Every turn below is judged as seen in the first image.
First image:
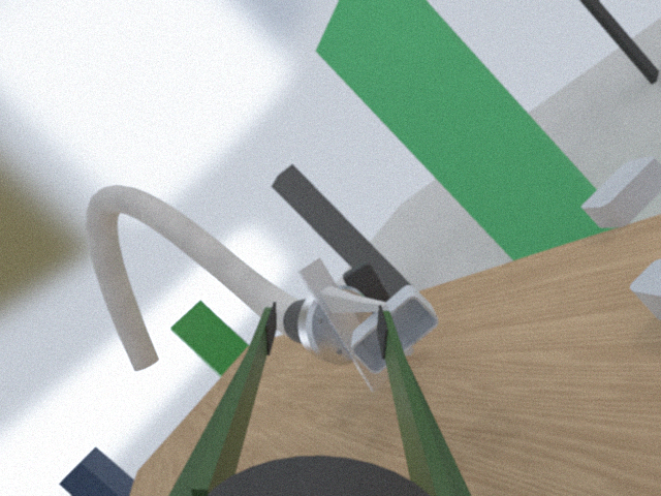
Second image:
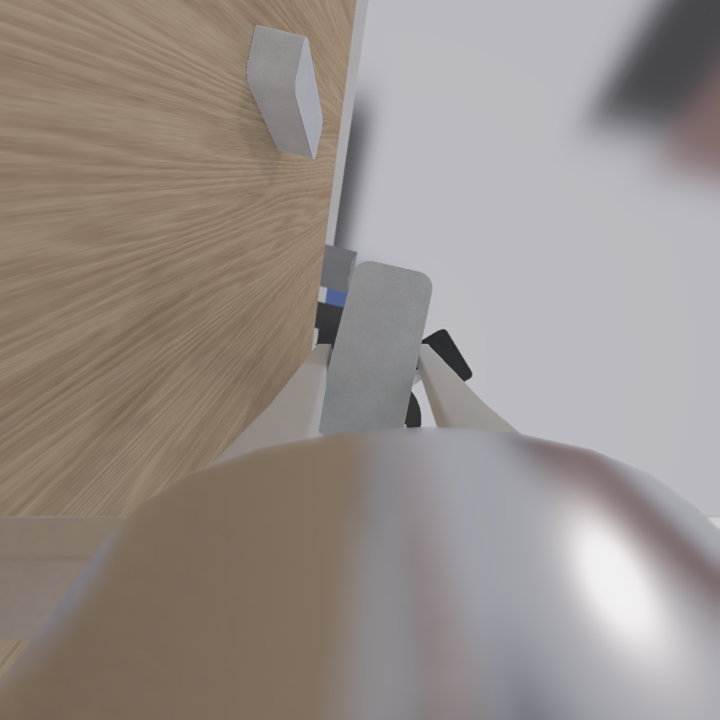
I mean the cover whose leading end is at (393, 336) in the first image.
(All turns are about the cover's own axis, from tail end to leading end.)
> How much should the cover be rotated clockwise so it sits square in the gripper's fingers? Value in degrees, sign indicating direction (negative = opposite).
13
